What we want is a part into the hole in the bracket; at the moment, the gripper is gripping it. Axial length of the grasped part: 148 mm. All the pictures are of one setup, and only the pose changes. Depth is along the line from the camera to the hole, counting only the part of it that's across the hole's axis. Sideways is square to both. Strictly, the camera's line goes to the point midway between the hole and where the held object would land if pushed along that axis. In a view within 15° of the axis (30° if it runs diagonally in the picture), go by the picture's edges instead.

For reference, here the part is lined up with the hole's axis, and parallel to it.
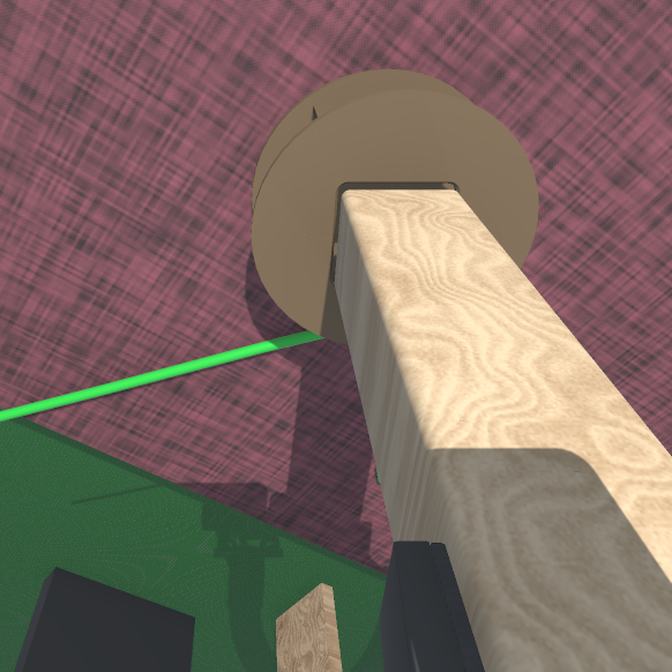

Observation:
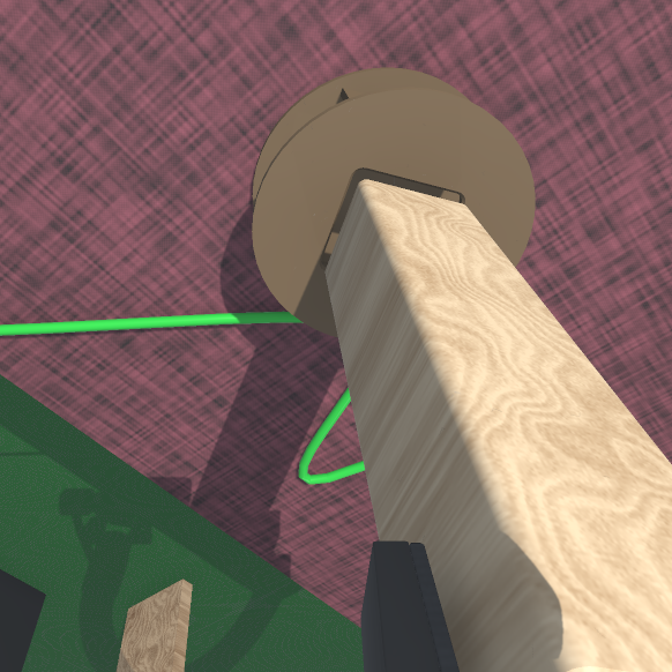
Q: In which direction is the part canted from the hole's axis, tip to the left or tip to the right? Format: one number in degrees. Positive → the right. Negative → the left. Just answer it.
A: 0

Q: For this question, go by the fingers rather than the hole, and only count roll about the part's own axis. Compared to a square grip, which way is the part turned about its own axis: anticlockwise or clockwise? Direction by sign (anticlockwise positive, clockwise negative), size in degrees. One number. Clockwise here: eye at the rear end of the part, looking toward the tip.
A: -15

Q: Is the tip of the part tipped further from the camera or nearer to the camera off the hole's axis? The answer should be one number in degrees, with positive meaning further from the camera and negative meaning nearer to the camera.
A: 0
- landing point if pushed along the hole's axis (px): [390, 233]
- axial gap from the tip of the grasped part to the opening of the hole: 5.8 mm
